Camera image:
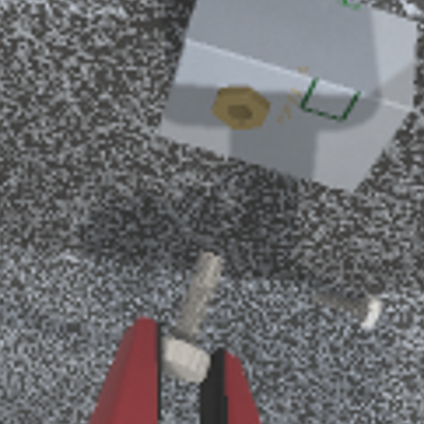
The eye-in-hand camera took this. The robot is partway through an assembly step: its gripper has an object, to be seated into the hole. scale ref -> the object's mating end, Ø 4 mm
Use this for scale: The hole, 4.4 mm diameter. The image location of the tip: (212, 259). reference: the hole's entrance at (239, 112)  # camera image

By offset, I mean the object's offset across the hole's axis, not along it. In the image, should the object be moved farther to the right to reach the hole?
No

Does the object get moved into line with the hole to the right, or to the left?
left
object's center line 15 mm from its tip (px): (179, 348)
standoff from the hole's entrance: 29 mm
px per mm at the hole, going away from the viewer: 3.6

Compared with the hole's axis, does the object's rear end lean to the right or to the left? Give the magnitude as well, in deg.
left, 6 degrees
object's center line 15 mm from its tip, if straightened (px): (190, 348)

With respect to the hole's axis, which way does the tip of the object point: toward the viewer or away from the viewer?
toward

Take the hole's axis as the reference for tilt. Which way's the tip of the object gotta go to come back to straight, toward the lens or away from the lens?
Away
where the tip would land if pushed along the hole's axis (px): (247, 112)
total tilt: 8 degrees
